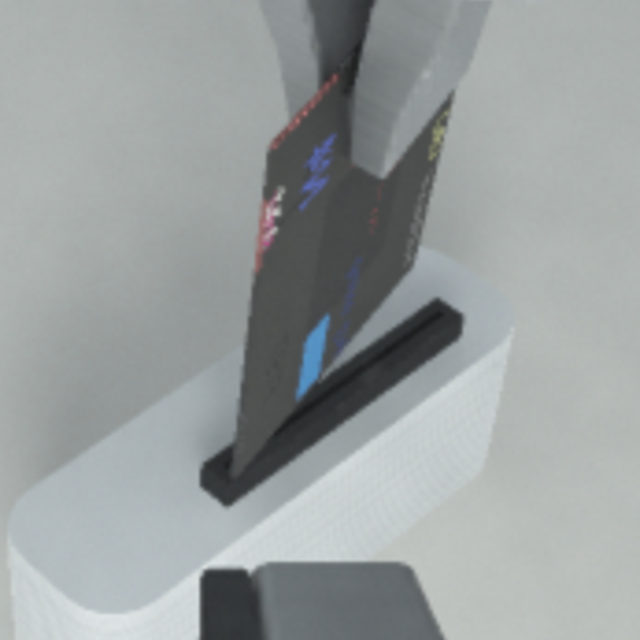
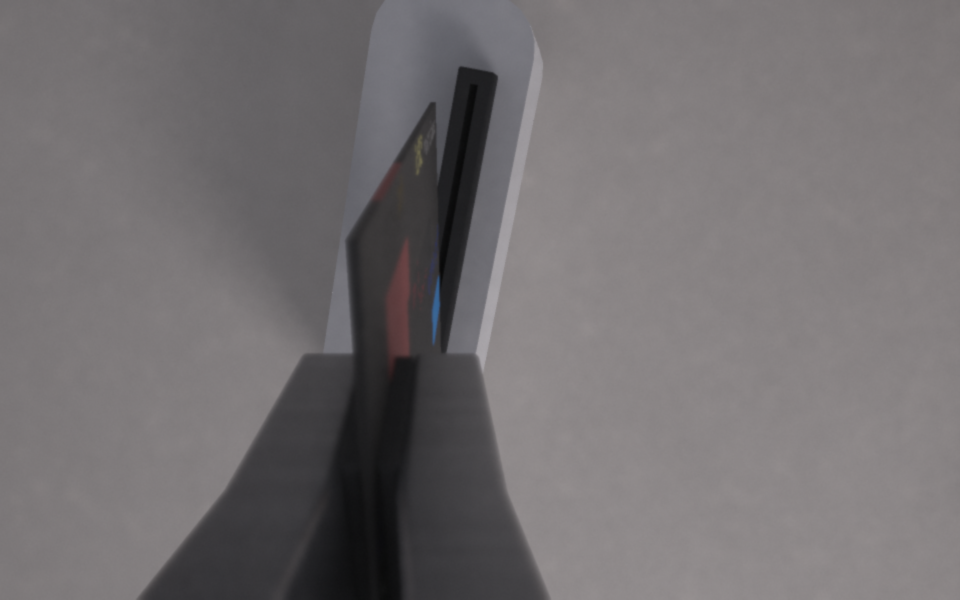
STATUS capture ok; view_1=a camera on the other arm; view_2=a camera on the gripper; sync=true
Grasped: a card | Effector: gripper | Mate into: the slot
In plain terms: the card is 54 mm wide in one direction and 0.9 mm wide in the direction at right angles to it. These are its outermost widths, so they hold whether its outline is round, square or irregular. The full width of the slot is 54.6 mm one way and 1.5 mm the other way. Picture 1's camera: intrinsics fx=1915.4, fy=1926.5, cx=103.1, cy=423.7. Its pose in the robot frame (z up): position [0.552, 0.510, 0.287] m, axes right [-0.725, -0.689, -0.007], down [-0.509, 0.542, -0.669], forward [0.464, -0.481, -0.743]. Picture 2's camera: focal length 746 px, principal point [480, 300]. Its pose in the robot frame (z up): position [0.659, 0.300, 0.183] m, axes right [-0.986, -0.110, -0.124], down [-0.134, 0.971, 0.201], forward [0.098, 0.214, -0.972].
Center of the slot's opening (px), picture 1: [337, 387]
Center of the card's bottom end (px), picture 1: [325, 368]
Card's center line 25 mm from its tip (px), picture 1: [340, 284]
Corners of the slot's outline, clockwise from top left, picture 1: [226, 462], [435, 312], [441, 316], [232, 467]
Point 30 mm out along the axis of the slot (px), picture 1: [353, 260]
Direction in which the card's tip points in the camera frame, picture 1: [0.00, 0.51, 0.86]
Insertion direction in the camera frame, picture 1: [0.01, 0.67, 0.74]
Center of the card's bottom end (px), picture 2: [436, 253]
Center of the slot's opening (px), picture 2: [447, 230]
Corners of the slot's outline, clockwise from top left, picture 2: [469, 88], [477, 89], [427, 360], [420, 359]
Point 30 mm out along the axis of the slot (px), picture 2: [415, 251]
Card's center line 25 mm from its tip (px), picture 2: [427, 301]
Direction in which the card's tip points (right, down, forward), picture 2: [0.00, -0.35, 0.94]
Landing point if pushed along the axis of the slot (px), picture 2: [443, 248]
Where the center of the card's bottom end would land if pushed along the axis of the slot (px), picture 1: [321, 396]
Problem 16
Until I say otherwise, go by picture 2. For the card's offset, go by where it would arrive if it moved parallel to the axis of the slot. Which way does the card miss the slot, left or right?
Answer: left
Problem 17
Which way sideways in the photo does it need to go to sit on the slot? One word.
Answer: right
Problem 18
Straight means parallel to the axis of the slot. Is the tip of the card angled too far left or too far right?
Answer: Too far left
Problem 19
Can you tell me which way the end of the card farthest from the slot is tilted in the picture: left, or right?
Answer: Right
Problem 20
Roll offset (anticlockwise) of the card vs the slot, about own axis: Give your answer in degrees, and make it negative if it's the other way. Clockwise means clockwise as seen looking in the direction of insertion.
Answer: 10.3
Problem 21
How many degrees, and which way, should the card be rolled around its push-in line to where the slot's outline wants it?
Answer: 10.3° clockwise.
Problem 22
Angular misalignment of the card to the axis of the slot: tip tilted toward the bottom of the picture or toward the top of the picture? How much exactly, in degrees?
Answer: 8.8 degrees up
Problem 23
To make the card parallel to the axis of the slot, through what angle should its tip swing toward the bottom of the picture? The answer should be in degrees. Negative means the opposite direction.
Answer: 8.8
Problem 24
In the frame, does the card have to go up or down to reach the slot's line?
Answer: It has to go up in the frame.
